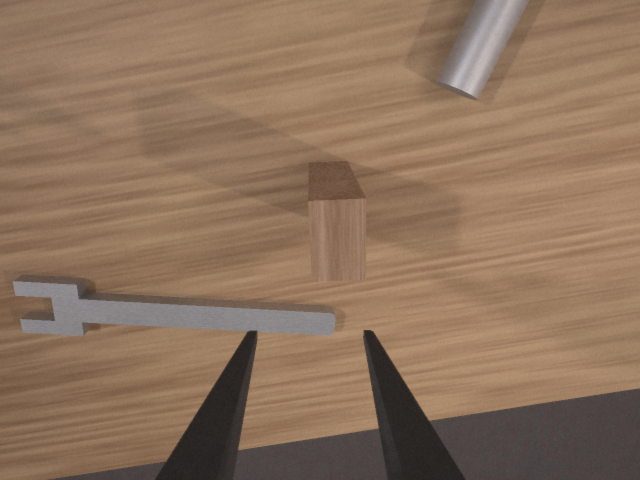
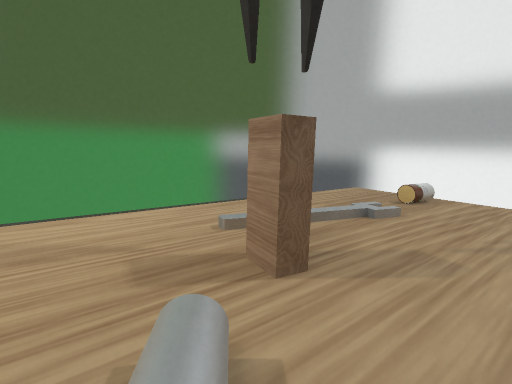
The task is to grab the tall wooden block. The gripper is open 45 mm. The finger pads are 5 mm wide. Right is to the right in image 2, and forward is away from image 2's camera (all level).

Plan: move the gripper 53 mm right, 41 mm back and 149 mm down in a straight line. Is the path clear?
No
